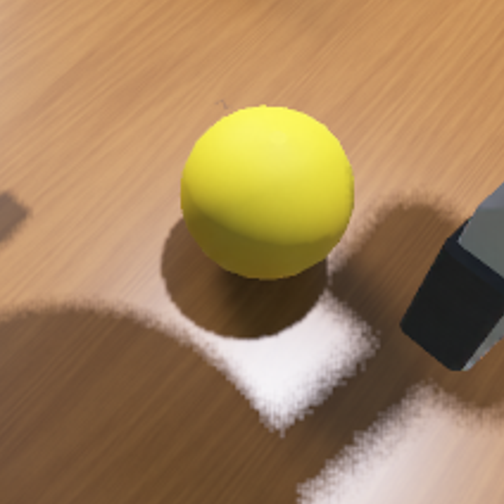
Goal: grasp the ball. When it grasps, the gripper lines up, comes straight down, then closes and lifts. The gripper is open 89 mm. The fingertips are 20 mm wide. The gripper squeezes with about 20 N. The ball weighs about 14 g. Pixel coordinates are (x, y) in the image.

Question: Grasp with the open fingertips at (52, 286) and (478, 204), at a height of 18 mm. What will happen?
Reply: It's held firmly, and lifts cleanly.
